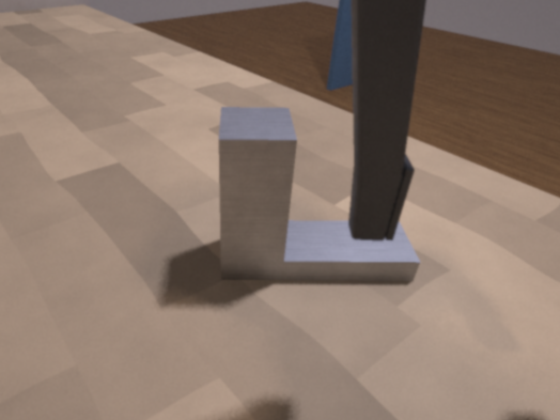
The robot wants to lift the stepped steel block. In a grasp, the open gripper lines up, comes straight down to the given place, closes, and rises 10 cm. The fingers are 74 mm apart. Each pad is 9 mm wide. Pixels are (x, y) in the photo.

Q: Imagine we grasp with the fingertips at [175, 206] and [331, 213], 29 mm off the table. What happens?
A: It's held firmly, and lifts cleanly.
